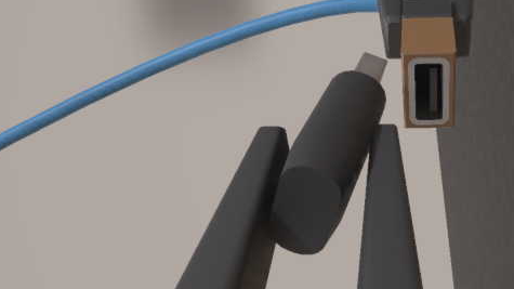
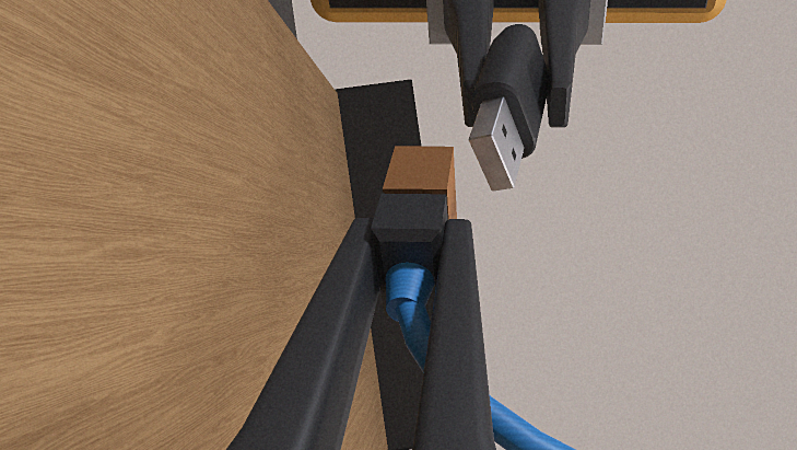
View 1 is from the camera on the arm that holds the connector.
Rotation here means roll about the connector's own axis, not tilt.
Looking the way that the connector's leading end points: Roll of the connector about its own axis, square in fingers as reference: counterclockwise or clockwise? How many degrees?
20° clockwise
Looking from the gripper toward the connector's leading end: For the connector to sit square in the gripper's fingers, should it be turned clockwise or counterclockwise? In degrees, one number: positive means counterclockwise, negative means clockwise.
20
